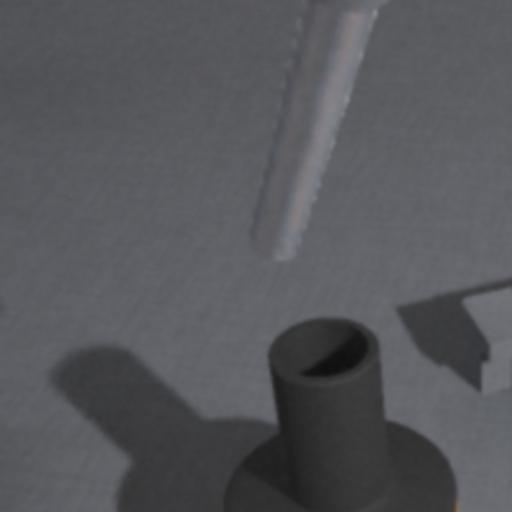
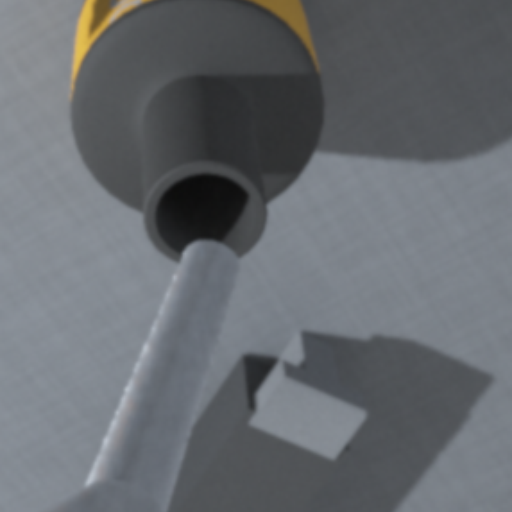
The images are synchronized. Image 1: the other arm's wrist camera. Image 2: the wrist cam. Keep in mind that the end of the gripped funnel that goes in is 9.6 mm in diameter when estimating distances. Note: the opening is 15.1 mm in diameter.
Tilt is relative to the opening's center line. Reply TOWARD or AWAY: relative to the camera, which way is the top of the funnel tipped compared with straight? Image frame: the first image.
TOWARD

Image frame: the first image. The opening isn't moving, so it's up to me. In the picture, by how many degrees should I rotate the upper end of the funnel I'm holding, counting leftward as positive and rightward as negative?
19°

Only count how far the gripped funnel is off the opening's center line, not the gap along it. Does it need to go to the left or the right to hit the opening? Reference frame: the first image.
right

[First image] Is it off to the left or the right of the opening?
left

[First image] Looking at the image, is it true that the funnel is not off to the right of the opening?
Yes

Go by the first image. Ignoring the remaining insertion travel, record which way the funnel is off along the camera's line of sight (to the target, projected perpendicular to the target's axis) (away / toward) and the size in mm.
Toward, 4.8 mm
